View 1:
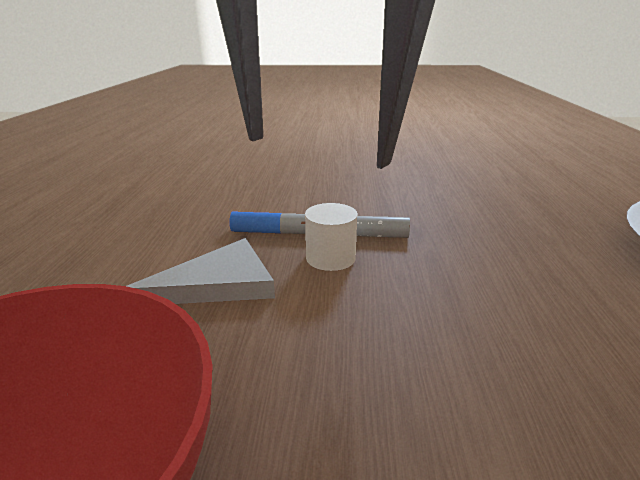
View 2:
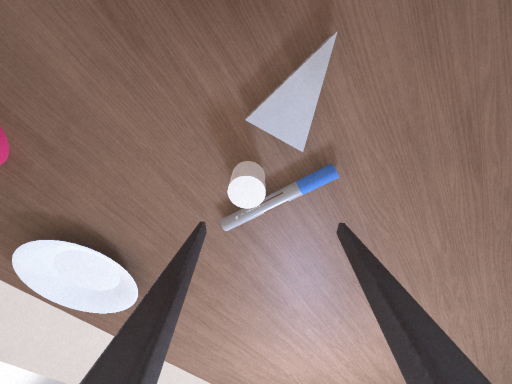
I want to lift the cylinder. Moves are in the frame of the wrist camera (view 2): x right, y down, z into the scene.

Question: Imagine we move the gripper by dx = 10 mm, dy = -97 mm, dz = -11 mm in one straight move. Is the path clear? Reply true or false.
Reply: true

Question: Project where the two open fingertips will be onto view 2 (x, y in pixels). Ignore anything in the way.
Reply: [216, 99] and [357, 99]

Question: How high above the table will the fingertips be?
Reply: 32 mm
